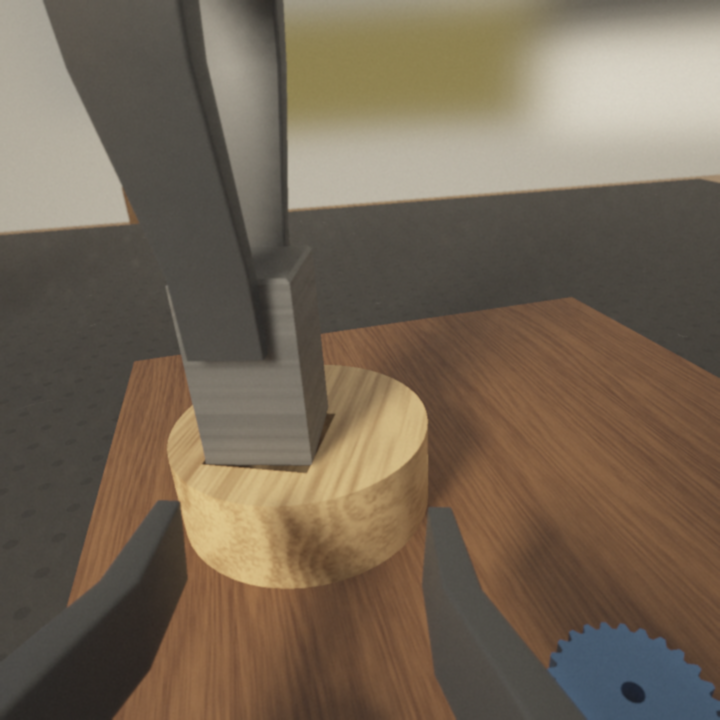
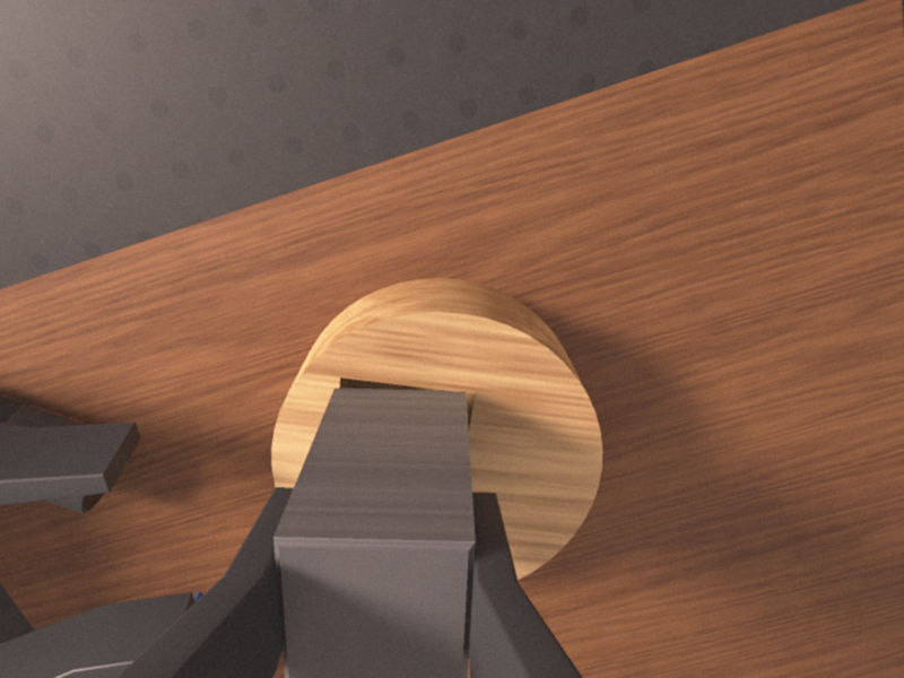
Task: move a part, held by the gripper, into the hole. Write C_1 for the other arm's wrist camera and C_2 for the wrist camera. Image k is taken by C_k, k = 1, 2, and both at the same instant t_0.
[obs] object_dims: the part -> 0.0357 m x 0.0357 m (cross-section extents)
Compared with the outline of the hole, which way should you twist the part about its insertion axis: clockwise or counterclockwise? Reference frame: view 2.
Twist it clockwise.

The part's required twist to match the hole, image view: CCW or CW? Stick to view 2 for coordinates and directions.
CW

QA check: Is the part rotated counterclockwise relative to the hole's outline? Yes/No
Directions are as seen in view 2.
Yes
